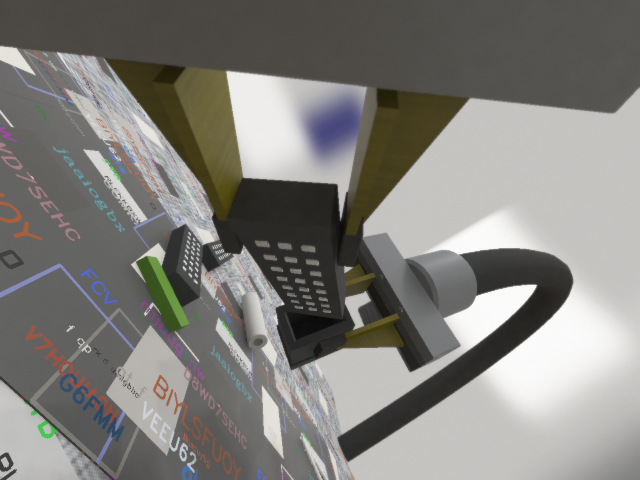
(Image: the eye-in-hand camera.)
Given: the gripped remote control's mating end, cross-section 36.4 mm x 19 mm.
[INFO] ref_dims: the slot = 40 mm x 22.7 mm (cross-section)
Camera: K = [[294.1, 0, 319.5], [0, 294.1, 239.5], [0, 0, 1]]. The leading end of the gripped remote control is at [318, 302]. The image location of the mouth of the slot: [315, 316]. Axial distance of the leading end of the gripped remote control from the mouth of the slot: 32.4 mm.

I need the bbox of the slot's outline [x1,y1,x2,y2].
[286, 295, 344, 339]
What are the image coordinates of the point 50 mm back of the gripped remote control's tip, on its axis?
[308, 274]
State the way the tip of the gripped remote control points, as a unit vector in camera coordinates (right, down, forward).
[0.10, 0.49, 0.87]
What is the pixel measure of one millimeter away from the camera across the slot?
1.2
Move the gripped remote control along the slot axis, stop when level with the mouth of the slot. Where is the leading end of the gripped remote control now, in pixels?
[316, 318]
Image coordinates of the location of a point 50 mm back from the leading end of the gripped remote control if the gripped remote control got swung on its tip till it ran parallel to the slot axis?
[323, 266]
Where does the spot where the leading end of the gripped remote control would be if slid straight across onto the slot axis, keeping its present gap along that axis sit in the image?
[317, 299]
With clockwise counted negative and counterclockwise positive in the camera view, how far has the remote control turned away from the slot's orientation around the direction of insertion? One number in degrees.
-33°
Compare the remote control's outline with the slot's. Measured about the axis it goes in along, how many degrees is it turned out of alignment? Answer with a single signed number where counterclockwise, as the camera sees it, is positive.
-33 degrees
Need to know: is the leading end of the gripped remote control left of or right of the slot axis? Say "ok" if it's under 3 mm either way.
ok
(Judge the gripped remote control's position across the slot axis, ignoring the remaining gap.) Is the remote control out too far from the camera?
No
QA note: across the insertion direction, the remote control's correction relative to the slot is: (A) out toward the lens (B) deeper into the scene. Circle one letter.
B
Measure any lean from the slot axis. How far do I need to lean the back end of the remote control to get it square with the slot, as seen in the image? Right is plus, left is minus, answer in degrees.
9°
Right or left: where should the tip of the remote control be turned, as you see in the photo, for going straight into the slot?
left
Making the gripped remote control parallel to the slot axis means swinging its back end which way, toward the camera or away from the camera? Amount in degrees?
away, 7°
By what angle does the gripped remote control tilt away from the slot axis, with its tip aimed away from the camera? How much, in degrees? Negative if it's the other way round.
7
